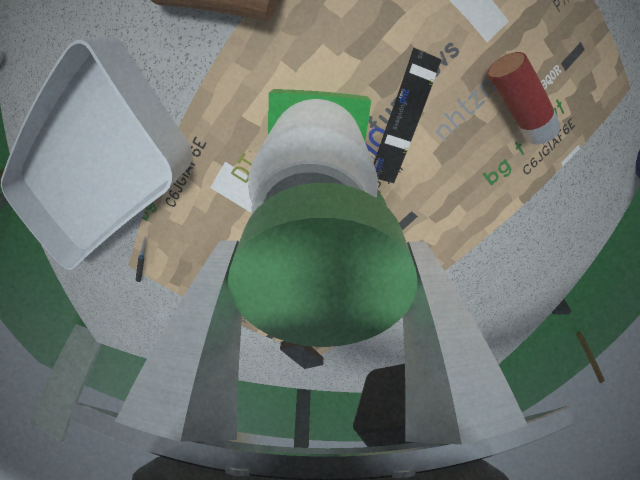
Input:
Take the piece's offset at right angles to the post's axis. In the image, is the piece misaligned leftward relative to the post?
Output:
No
